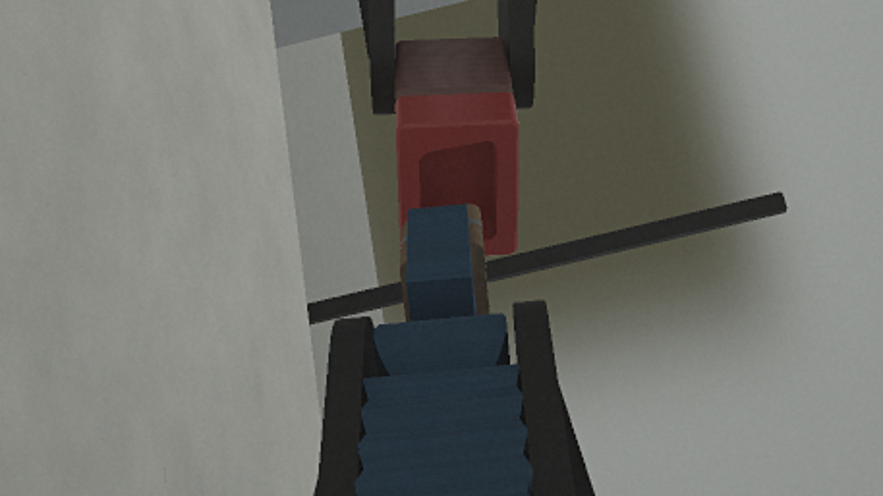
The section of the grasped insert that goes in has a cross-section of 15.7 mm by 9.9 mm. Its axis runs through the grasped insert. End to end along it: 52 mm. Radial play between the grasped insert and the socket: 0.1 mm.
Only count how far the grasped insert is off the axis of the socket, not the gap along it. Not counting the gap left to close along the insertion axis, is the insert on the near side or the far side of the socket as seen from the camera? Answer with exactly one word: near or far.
far
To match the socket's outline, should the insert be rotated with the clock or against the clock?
with
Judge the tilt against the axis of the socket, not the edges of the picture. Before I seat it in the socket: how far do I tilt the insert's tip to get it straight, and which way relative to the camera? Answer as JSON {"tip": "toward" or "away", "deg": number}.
{"tip": "toward", "deg": 5}
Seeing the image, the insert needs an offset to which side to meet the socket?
The right
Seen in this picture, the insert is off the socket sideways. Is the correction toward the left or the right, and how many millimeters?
Toward the right, 2 mm
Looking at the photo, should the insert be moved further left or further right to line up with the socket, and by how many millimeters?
Further right, 2 mm
